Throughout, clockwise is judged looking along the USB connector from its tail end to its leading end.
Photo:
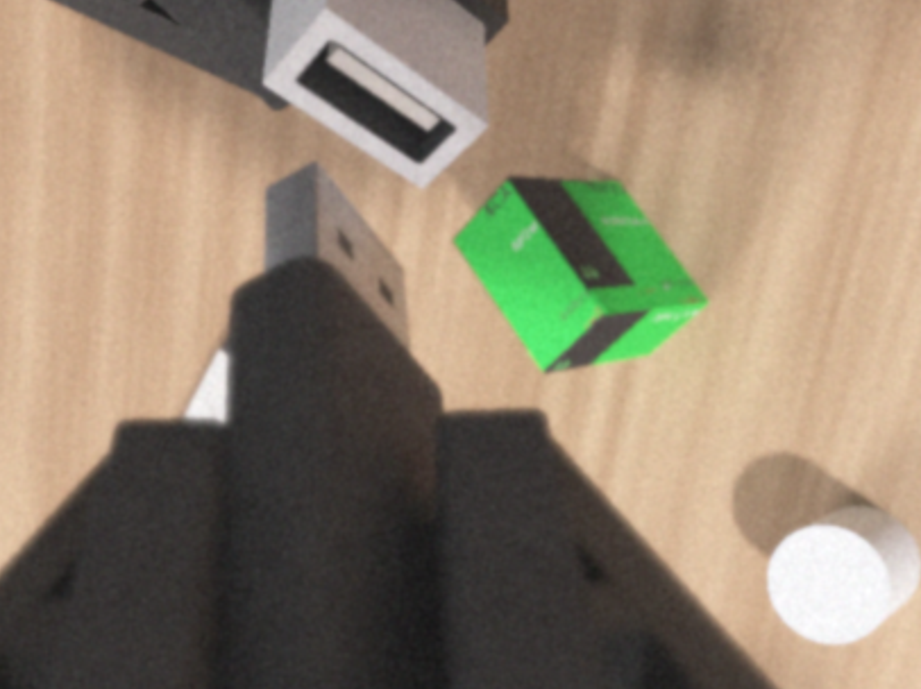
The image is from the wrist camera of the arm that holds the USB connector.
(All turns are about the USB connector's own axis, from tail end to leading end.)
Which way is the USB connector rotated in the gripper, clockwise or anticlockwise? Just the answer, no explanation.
anticlockwise
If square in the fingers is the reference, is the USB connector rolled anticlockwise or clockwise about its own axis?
anticlockwise
